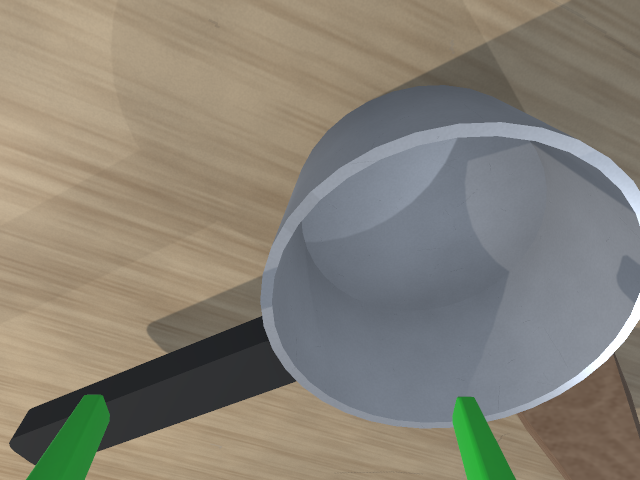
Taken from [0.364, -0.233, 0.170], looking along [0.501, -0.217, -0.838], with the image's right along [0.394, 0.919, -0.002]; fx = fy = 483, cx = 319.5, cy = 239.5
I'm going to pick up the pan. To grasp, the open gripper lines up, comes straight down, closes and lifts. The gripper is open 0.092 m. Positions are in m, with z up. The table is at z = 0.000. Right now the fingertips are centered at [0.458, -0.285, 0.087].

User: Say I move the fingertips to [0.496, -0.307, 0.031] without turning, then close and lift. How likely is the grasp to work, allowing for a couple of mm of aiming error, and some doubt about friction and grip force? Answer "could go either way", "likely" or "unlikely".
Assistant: unlikely

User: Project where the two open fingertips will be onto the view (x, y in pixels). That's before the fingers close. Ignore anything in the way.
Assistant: [170, 361] and [394, 363]

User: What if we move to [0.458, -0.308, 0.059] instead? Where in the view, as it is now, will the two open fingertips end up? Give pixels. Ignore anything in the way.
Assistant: [80, 351] and [364, 353]

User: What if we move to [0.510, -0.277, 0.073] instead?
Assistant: [233, 457] and [504, 458]
